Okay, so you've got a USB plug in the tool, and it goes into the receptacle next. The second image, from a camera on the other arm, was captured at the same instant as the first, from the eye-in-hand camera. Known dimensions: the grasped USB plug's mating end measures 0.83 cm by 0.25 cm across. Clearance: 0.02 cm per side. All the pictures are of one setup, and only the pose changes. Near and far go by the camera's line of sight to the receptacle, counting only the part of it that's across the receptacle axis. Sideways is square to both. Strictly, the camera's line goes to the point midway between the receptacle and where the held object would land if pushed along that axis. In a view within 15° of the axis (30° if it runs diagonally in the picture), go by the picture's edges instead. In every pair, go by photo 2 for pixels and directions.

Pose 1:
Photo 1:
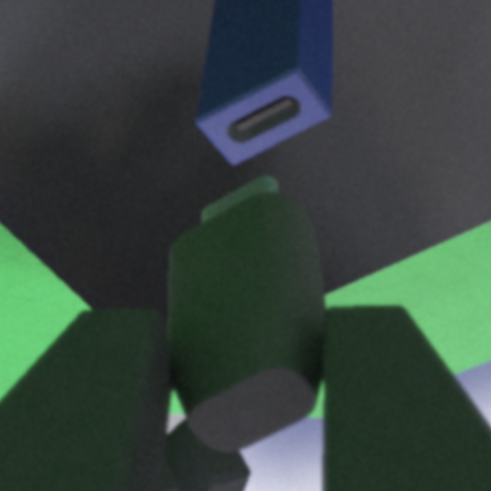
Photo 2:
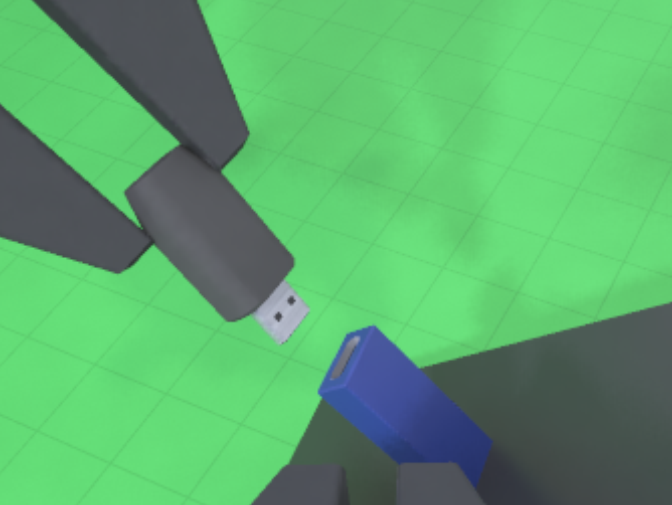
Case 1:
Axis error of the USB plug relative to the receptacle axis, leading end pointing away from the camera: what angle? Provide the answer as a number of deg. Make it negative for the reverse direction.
-5
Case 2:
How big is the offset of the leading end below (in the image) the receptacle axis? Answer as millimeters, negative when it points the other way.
1.8

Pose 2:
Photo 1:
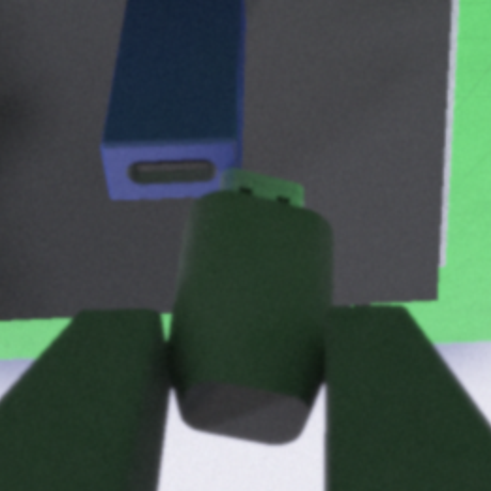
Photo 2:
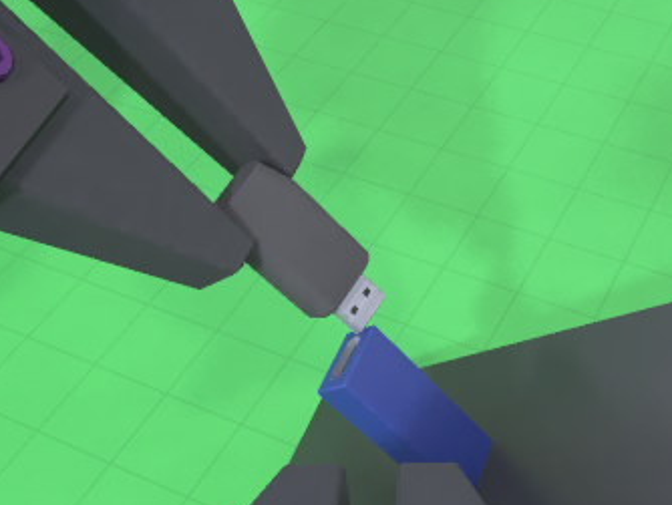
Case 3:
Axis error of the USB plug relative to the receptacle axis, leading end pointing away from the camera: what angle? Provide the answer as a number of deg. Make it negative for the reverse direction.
1
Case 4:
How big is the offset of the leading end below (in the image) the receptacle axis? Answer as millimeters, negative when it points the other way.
-7.8

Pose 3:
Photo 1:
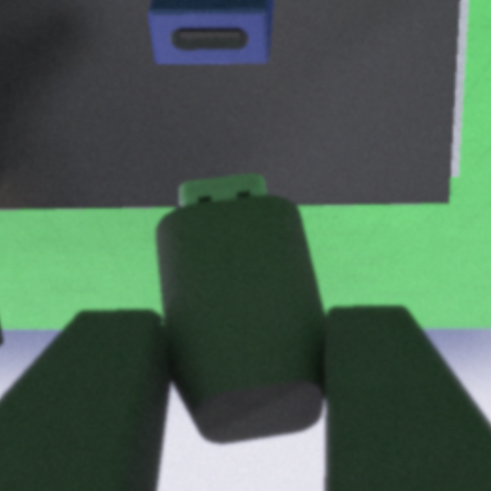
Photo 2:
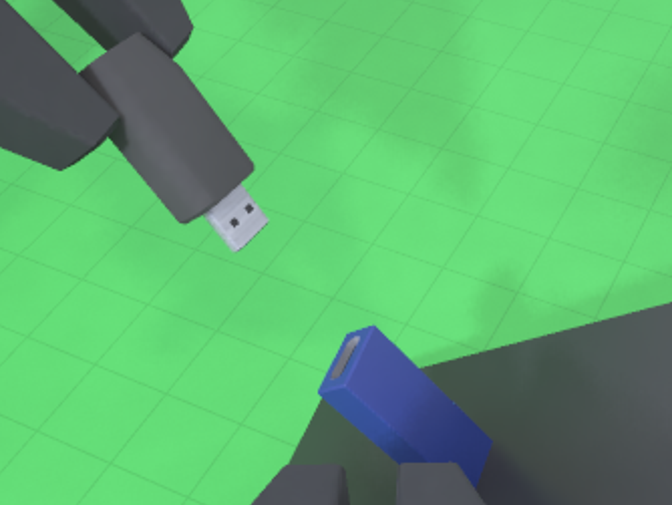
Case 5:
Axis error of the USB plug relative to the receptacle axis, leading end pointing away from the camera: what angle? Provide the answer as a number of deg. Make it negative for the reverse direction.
-6
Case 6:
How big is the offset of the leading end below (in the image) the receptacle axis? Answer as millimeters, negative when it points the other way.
-3.6
